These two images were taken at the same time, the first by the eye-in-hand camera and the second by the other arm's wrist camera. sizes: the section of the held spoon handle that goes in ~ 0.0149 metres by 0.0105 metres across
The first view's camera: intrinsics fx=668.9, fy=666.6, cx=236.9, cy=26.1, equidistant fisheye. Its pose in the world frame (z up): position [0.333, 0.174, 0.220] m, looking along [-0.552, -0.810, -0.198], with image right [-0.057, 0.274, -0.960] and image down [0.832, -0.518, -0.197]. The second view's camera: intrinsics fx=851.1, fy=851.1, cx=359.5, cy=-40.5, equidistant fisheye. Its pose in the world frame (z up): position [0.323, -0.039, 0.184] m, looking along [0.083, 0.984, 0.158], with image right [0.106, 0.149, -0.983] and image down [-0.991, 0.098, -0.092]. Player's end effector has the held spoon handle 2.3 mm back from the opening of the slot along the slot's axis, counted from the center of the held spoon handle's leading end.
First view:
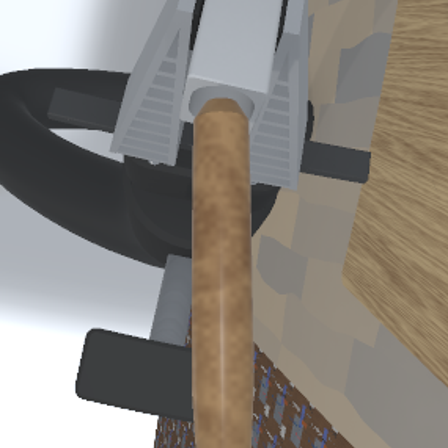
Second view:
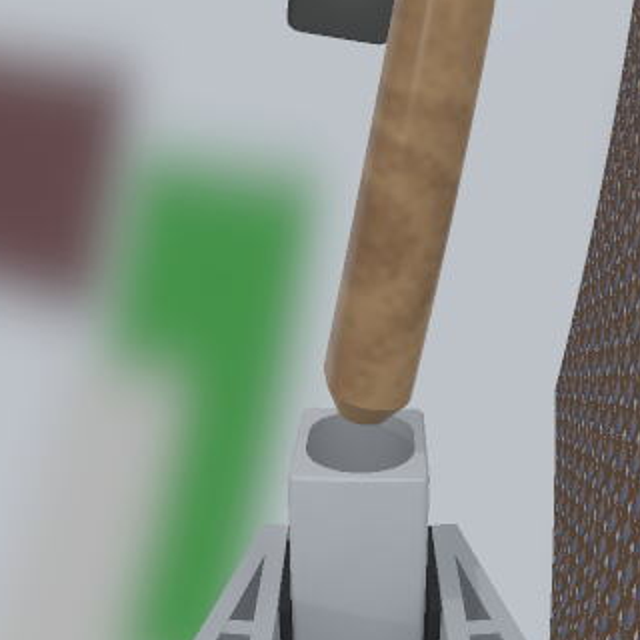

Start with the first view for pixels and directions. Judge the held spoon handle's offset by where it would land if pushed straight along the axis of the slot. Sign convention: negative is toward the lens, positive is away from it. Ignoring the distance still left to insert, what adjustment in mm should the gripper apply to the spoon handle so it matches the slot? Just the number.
4.9
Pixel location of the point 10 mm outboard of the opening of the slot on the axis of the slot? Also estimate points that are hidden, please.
(212, 152)
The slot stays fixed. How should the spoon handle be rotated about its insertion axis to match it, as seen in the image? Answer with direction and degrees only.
clockwise 9.8 degrees
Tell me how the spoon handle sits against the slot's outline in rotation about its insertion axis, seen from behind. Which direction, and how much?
Counterclockwise, 9.8 degrees
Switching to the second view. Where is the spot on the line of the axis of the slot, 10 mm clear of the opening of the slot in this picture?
(361, 367)
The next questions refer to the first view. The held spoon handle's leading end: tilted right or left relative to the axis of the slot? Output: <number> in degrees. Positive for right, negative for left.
-10.3
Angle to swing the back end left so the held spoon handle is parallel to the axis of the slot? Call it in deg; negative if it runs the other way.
10.3
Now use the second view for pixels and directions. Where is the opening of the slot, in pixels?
(360, 440)
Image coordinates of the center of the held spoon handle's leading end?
(360, 407)
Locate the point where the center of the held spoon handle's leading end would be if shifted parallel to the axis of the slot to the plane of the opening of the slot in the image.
(360, 423)
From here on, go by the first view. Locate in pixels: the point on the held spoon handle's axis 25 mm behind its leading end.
(222, 233)
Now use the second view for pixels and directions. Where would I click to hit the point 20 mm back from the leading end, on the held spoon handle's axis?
(391, 265)
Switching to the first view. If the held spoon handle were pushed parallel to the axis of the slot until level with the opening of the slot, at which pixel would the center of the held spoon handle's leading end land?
(223, 96)
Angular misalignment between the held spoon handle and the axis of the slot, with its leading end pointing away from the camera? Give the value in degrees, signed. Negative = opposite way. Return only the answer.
-4.8
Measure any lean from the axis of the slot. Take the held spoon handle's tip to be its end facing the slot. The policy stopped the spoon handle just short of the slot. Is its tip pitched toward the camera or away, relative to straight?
Its tip is pitched toward the camera.
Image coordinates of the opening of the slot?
(220, 107)
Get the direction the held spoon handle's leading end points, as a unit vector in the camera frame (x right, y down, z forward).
[-0.01, -0.87, 0.49]
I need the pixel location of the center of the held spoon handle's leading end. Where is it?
(221, 106)
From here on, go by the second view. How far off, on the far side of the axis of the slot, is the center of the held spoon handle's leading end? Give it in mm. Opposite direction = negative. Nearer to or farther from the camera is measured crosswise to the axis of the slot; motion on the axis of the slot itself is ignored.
4.9
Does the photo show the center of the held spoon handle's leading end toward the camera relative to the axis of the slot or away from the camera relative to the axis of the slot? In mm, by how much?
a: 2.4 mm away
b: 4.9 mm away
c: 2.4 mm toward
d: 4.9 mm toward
b
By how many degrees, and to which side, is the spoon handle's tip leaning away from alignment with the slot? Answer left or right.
10.4 degrees, left
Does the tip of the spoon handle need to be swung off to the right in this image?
Yes.
